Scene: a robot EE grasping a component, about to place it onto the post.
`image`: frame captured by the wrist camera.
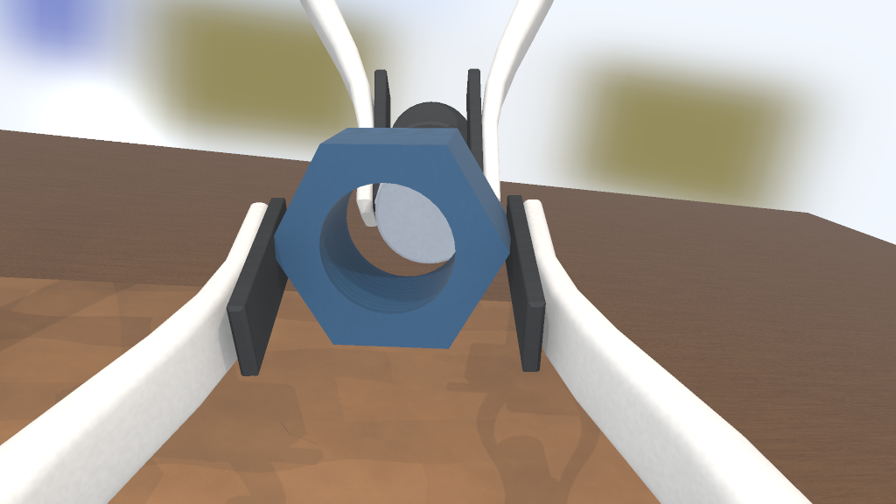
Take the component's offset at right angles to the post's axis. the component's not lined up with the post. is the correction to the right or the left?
to the right

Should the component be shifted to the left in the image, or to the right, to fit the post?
It should be shifted to the right.

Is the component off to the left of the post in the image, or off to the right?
It's off to the left.

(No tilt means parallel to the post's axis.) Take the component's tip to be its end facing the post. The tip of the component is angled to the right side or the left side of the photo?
It is angled to the right side.

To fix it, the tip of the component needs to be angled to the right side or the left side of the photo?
It needs to be angled to the left side.

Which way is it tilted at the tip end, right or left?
right
